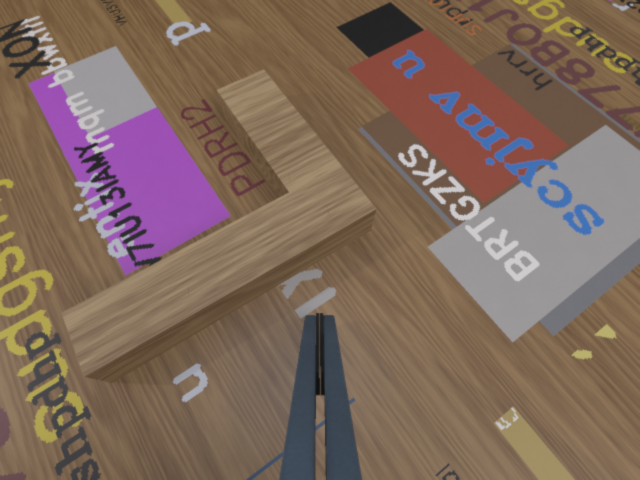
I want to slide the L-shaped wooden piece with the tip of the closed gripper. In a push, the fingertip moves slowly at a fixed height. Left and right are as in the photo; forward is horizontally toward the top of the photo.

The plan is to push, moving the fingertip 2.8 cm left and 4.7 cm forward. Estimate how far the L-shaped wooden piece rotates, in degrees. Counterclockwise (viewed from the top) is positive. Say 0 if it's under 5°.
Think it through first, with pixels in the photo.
The push goes from (319, 323) to (258, 220).
In the photo, it goes mostly up.
The center of mass is at (251, 215).
The push's line passes through the center of mass.
Pushing up, through the center of mass, slides it with almost no turn.
Answer: 0

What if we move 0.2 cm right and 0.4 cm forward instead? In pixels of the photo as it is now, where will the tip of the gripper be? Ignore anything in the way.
(325, 313)
